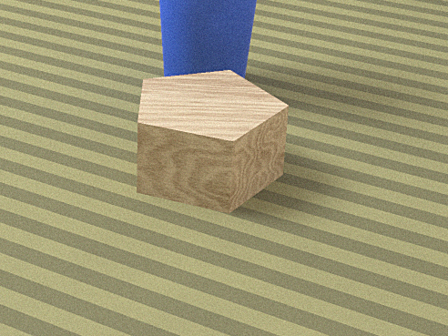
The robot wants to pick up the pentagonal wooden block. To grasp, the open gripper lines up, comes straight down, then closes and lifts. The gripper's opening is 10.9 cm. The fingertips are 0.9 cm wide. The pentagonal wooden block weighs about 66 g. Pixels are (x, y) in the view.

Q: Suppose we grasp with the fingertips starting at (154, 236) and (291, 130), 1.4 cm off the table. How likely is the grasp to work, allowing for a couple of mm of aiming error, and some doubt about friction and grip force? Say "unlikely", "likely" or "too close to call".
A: too close to call
